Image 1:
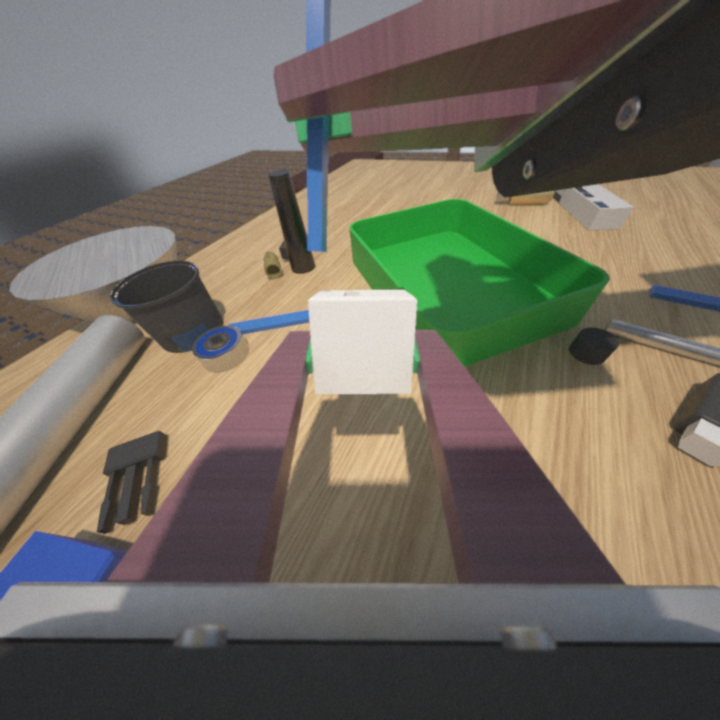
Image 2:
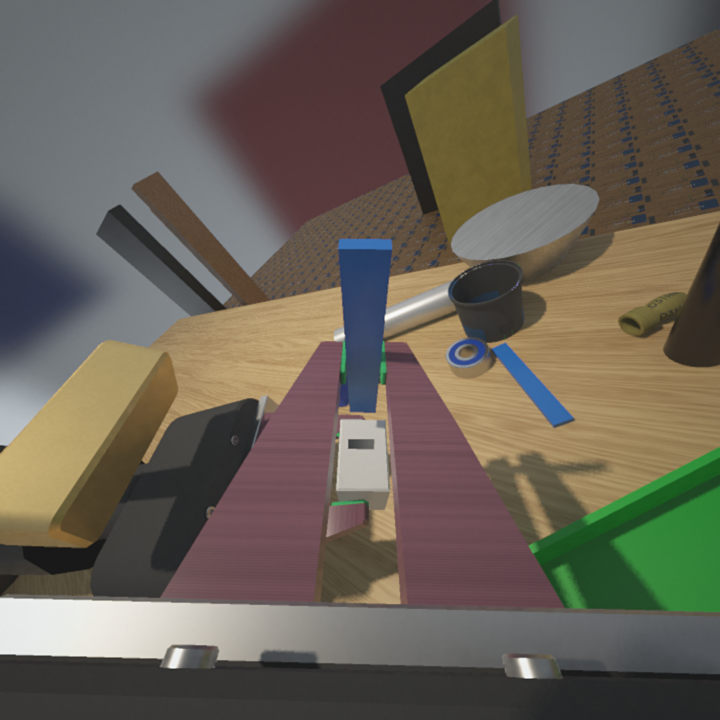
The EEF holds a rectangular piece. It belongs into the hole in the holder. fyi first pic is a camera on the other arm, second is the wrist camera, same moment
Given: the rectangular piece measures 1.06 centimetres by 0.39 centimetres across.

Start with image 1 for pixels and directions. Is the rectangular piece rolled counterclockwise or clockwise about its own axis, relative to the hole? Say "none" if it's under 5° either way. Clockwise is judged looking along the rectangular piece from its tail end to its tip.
none
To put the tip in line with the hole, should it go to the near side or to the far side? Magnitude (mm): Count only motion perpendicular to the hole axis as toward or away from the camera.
near side, 1.4 mm
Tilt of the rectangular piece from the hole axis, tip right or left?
left
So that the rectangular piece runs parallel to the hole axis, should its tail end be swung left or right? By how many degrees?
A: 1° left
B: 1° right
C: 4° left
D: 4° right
C
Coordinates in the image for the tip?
x=317, y=251
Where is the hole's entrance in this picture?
x=352, y=293
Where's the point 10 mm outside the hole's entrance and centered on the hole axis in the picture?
x=351, y=258
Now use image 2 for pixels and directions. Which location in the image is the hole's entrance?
x=361, y=444
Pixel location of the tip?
x=362, y=408
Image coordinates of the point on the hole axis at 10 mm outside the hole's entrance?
x=361, y=433
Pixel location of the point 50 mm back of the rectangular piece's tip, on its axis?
x=364, y=318
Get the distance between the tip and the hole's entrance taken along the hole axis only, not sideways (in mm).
12.0 mm
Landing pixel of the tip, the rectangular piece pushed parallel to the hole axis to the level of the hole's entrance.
x=362, y=422
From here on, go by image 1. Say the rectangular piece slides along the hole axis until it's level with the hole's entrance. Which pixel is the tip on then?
x=320, y=293
